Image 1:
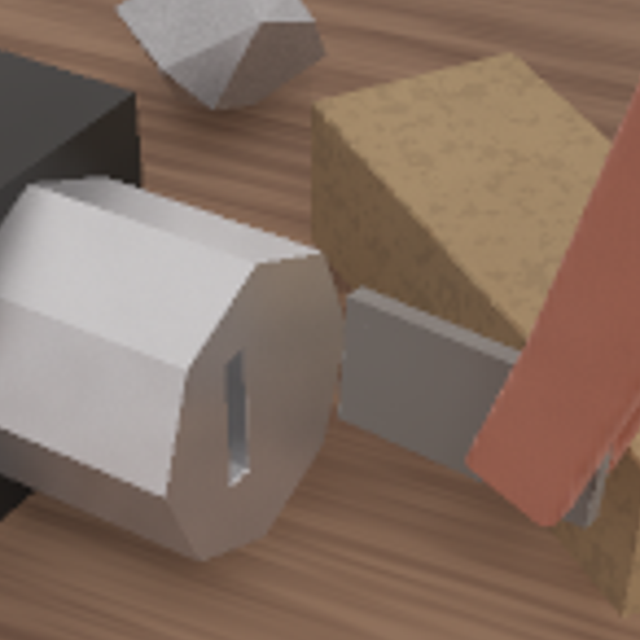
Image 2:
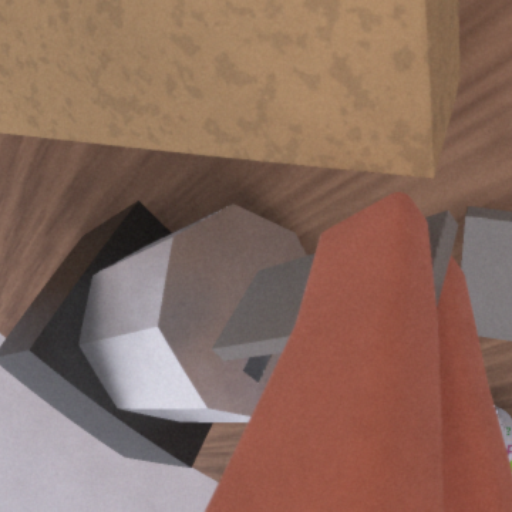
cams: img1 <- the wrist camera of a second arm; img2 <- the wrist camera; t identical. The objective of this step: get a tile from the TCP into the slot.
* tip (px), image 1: x=348, y=353
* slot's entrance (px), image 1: x=237, y=419
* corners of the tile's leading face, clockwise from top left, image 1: x=346, y=295, x=360, y=285, x=349, y=407, x=337, y=417
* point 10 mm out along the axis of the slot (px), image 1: x=287, y=439
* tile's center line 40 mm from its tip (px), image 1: x=559, y=444
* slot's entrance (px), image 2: x=270, y=336
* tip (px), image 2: x=241, y=313
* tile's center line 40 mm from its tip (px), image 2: x=399, y=274
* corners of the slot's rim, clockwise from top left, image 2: x=280, y=292, x=294, y=304, x=258, y=382, x=243, y=370
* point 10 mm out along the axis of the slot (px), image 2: x=298, y=330
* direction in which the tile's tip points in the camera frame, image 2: [-0.77, 0.34, 0.54]
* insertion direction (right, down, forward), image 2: [-0.74, 0.35, 0.58]
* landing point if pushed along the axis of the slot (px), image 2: x=210, y=321
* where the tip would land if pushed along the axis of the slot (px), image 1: x=290, y=332

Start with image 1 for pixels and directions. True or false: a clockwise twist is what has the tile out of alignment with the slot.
True

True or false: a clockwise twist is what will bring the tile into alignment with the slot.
False

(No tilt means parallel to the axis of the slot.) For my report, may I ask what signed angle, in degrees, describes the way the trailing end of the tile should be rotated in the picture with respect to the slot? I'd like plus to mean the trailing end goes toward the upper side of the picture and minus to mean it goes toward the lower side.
+3°

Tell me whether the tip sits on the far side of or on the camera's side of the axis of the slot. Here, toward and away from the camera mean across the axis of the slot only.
far side

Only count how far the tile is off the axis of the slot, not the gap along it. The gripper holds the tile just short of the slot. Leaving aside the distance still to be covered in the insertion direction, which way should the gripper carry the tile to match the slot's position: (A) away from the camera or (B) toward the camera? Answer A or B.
B

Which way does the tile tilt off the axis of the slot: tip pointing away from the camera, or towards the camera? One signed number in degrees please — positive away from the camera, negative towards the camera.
1

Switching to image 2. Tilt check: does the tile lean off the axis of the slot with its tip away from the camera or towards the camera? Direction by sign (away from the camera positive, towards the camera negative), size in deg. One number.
-3

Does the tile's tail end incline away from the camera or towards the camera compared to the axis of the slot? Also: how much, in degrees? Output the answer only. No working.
away, 3 deg
